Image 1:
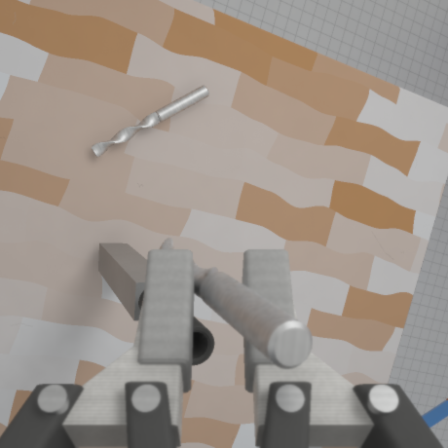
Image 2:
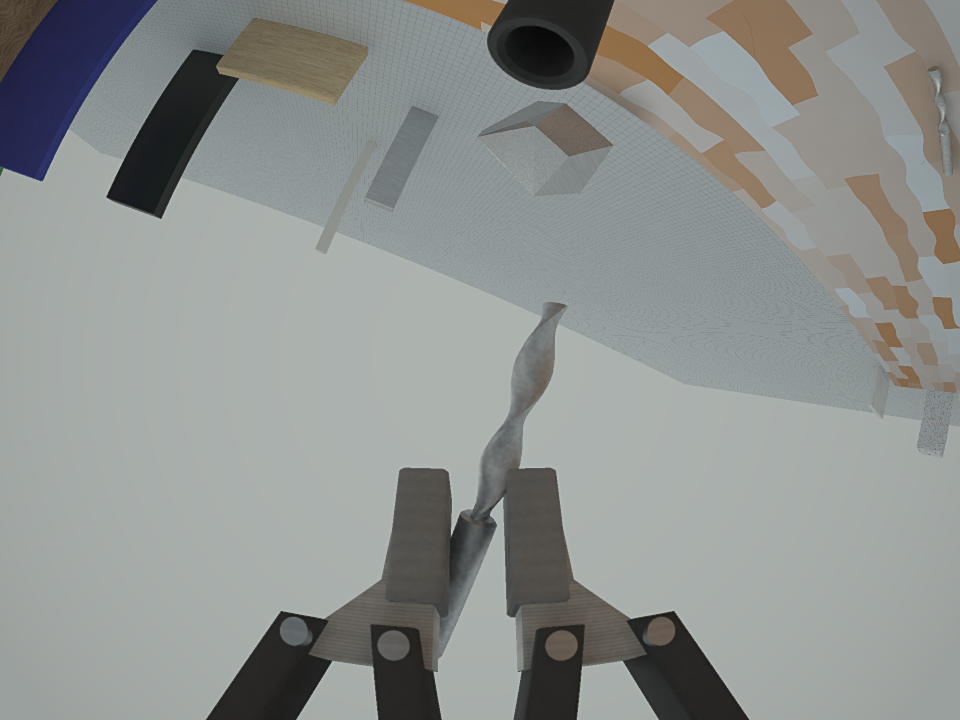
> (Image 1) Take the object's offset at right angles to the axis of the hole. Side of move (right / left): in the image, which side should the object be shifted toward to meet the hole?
Right
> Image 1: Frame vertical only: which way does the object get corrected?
Toward the bottom
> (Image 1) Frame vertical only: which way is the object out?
Toward the top
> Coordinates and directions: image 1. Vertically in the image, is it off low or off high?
High
